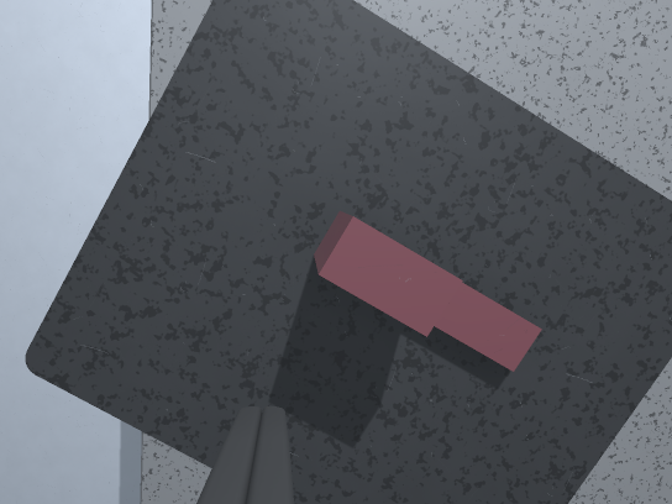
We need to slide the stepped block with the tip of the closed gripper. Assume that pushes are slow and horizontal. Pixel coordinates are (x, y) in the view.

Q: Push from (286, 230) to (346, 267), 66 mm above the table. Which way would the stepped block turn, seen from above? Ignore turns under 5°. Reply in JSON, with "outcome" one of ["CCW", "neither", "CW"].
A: {"outcome": "neither"}
